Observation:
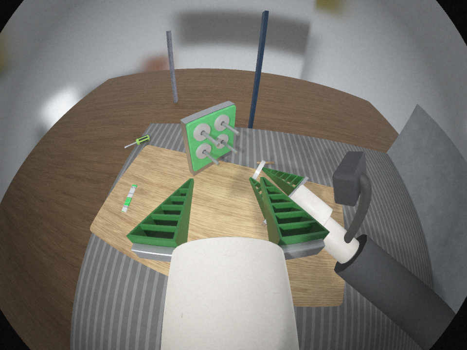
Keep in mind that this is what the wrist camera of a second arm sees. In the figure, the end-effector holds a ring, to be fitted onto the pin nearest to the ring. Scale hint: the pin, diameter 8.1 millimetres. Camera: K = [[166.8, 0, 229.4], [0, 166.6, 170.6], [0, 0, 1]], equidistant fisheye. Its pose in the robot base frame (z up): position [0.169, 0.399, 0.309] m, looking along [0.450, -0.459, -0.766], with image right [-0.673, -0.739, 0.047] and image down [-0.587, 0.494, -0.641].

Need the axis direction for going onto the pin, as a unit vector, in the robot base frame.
[1.00, 0.00, 0.00]
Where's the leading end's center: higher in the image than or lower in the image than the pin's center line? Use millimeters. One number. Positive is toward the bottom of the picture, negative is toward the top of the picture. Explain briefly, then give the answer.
Leading end at (256, 170), pin at (218, 145)
Gap along the axis ≈ 96.0 mm
Pushed straight on, it lands at (219, 141)
Its miss has a component of 3.5 px toward the top of the picture
Scale that way ≈ 0.51 px/mm
Offset = 3.5 / 0.51 = 6.9 mm
=> -6.9
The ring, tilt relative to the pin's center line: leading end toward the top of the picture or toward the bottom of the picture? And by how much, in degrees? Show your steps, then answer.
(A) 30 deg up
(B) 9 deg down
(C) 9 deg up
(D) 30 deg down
Leading end at (256, 170)
10 mm back along its center line: (261, 173)
If it were straight, that would be at (260, 173)
The difference has a component of 0.9 px toward the top of the picture
At about 0.59 px/mm, that's 0.9 / 0.59 = 1.5 mm
Its tail end leans asin(1.5 / 10) = 9° that way, so its leading end points toward the bottom of the picture
=> B
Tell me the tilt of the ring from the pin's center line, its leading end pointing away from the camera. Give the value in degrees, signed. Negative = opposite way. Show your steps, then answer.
If it were straight, the ring would be seen about 70° from end-on
It's seen about 88° from end-on
Its tail end leans 88 - 70 = 18° further from the camera, so its leading end points nearer to the camera
=> -18
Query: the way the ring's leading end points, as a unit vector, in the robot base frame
[0.94, 0.31, 0.15]
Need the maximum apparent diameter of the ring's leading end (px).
24 px
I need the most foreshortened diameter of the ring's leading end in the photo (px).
1 px
